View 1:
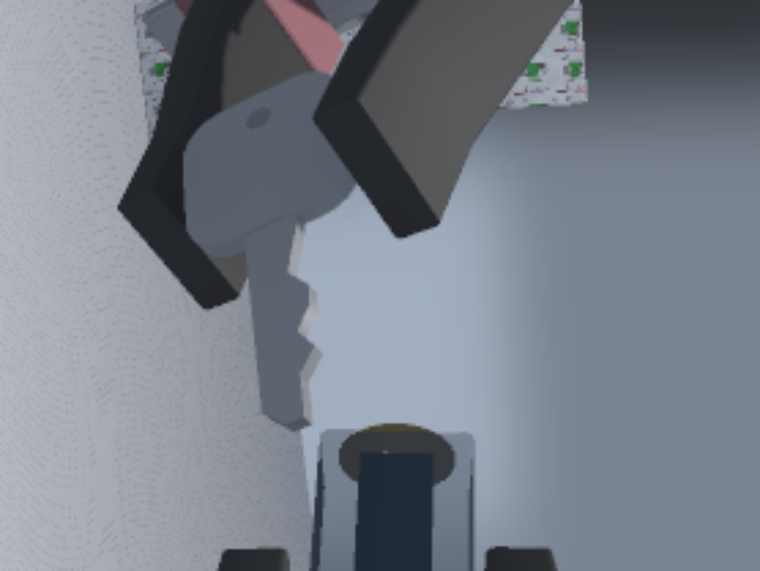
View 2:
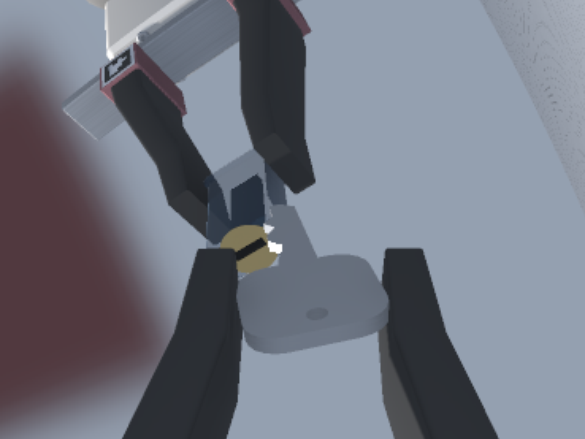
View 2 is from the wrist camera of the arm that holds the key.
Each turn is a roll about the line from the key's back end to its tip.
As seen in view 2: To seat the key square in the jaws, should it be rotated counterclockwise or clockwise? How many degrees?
Clockwise, 7°
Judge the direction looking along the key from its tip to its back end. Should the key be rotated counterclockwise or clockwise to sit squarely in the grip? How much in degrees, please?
Counterclockwise, 7°
